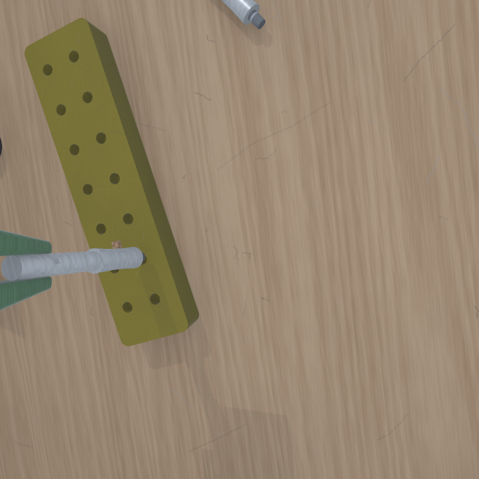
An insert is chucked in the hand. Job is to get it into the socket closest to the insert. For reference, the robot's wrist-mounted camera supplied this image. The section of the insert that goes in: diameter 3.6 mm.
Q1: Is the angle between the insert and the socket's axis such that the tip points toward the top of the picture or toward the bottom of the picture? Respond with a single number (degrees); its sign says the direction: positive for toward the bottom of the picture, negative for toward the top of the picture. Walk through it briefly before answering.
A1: Tip at (140, 256)
50 mm back along its center line: (33, 266)
If it were straight, that would be at (40, 286)
The difference has a component of 21.6 px toward the top of the picture
At about 4.21 px/mm, that's 21.6 / 4.21 = 5.1 mm
Its rear end leans asin(5.1 / 50) = 6° that way, so its tip points toward the bottom of the picture
=> 6
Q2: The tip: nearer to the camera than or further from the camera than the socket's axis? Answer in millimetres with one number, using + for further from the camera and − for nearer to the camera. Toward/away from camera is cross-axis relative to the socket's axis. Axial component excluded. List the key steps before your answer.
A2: Tip at (140, 256), socket at (141, 259)
Gap along the axis ≈ 1.3 mm
Pushed straight in, it lands at (142, 256)
Its miss has a component of 1.8 px nearer to the camera
Scale that way ≈ 2.47 px/mm
Offset = 1.8 / 2.47 = 0.7 mm
=> -0.7
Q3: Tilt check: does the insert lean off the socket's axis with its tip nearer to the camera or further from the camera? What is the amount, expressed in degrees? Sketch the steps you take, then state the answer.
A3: If it were straight, the insert would be seen about 29° from end-on
It's seen about 30° from end-on
Its rear end leans 30 - 29 = 1° further from the camera, so its tip points nearer to the camera
=> nearer, 1°
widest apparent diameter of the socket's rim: 11 px
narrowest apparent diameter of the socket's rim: 10 px
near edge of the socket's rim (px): (146, 257)
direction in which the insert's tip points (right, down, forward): [0.27, 0.00, 0.96]
